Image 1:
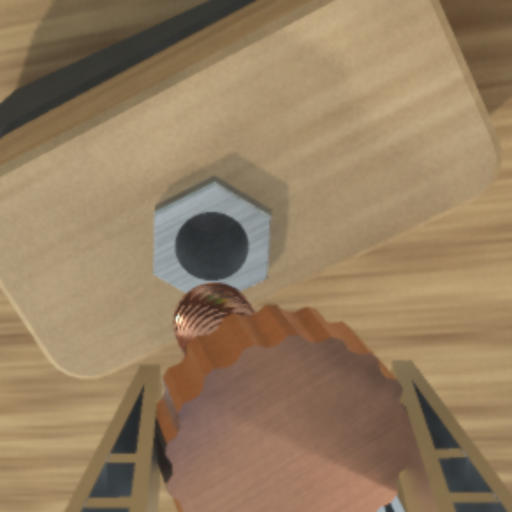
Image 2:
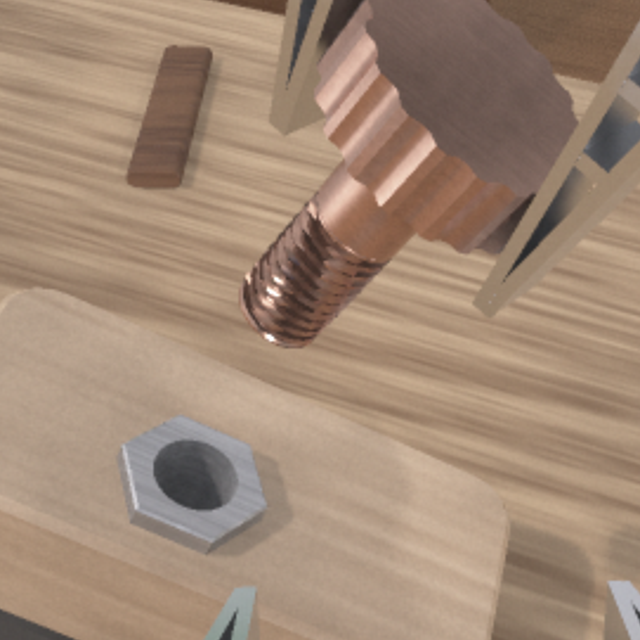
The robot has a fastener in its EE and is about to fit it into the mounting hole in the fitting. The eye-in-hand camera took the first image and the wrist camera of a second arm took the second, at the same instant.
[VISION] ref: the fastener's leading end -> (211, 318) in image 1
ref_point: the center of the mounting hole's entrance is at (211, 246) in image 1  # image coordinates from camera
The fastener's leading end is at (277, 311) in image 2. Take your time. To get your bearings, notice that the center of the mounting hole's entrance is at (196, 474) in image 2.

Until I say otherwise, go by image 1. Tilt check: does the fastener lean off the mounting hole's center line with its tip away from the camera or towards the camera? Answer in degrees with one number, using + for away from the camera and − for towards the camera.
+4
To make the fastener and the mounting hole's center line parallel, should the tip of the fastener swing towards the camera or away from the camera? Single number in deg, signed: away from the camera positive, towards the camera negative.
-4
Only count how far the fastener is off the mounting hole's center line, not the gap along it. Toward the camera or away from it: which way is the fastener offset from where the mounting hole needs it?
Toward
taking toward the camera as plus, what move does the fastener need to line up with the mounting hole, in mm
-2.4 mm
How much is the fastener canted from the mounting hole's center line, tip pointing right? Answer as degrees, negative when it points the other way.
-13
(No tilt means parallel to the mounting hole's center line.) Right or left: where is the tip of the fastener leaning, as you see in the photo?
left
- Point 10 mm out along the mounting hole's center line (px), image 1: (211, 269)
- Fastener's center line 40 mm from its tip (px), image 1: (287, 446)
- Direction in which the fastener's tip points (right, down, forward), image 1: [-0.21, -0.35, 0.91]
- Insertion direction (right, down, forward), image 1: [0.01, -0.42, 0.91]
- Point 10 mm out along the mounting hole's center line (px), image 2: (214, 432)
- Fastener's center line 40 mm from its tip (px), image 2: (469, 96)
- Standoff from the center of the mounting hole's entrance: 33.5 mm
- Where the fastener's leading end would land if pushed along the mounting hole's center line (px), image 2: (207, 467)
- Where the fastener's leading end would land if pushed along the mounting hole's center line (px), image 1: (211, 233)
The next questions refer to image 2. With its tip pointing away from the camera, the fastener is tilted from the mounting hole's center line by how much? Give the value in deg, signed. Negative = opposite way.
+2
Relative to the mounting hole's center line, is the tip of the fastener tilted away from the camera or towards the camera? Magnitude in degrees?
Away, 2°
